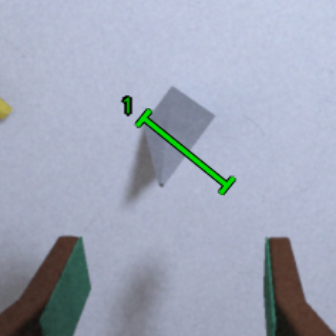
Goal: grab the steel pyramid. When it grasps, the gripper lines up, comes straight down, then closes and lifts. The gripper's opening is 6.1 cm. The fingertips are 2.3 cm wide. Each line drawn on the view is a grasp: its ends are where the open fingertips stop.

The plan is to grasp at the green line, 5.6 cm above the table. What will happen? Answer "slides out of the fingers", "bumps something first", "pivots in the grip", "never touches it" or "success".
success
